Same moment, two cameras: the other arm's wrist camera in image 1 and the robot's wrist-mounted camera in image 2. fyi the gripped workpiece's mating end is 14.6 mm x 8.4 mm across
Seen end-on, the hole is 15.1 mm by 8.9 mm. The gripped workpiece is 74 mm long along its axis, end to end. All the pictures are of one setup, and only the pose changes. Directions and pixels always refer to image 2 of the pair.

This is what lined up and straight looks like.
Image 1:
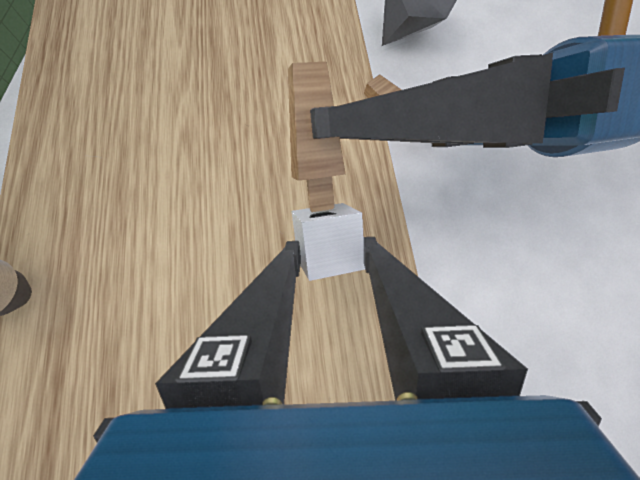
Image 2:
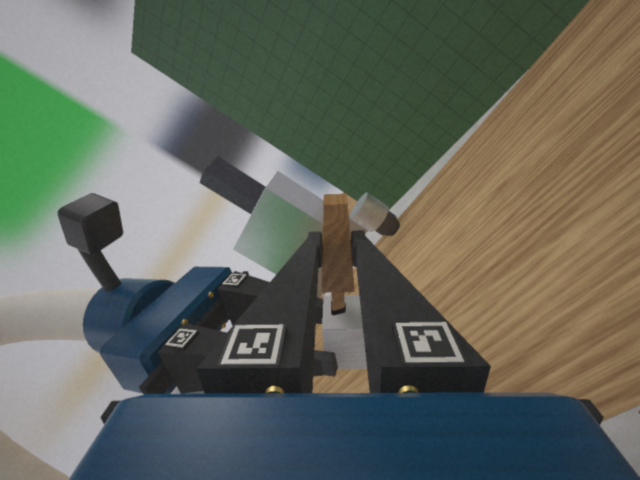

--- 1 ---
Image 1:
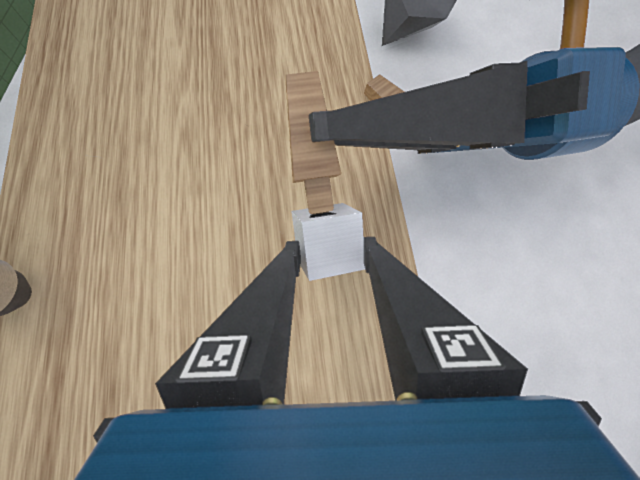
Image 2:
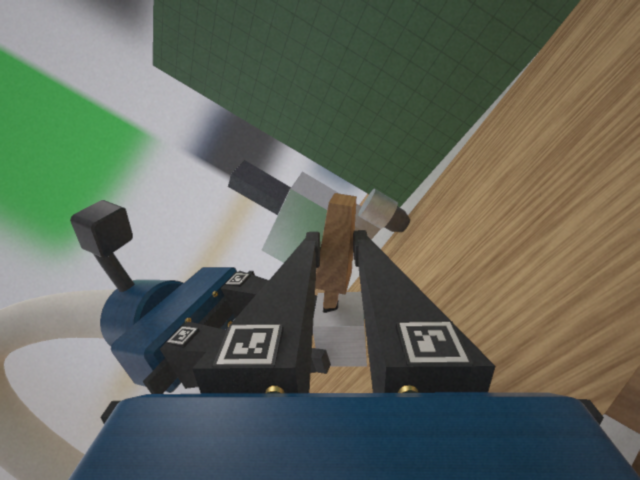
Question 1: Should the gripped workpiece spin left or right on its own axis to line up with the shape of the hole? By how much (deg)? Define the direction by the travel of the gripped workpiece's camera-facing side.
Right, 8 deg

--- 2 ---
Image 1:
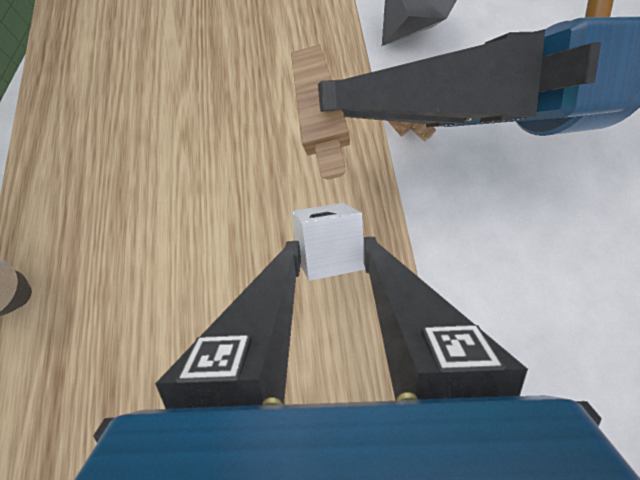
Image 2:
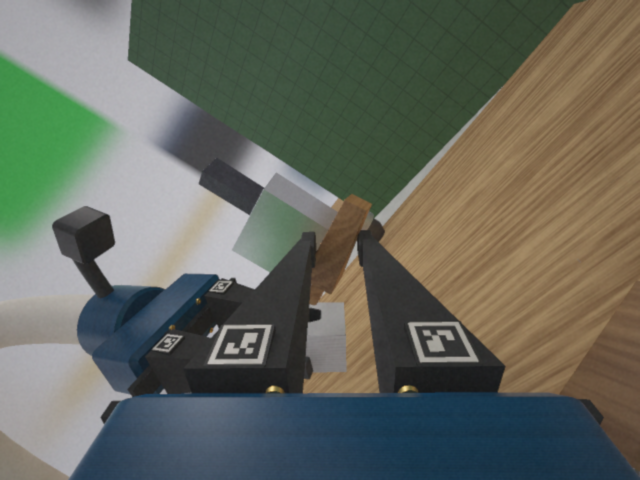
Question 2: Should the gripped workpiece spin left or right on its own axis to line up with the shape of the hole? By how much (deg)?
Right, 18 deg
